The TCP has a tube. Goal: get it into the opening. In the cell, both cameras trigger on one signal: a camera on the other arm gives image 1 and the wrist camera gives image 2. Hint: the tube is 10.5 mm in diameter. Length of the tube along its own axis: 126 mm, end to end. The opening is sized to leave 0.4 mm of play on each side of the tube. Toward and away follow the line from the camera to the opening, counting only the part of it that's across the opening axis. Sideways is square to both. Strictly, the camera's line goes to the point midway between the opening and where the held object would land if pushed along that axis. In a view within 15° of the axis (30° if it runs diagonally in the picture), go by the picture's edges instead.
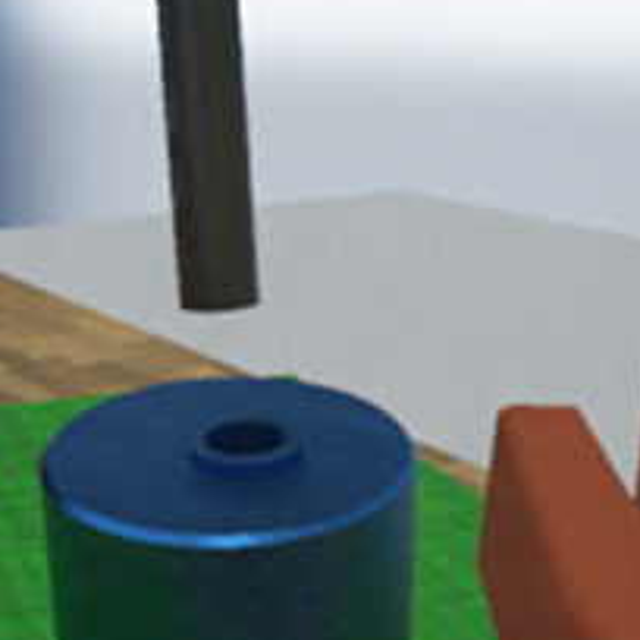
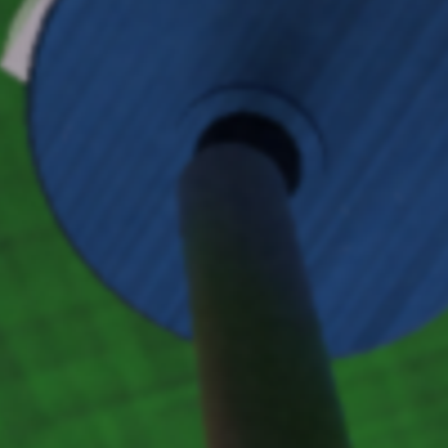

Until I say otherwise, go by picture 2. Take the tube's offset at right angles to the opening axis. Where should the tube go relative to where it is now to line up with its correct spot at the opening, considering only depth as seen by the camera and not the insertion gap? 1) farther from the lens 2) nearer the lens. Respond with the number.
1

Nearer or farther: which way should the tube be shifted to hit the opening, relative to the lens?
Farther

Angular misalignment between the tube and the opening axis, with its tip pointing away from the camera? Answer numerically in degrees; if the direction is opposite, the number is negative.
4
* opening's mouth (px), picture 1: x=245, y=437
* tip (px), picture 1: x=219, y=305
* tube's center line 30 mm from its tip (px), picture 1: x=202, y=63
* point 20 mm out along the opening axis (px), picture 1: x=241, y=295
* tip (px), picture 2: x=231, y=197
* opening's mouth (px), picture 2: x=248, y=163
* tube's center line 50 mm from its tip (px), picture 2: x=268, y=393
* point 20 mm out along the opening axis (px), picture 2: x=228, y=229
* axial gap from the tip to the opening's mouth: 19 mm
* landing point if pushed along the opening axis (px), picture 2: x=249, y=137
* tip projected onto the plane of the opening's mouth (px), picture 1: x=224, y=438
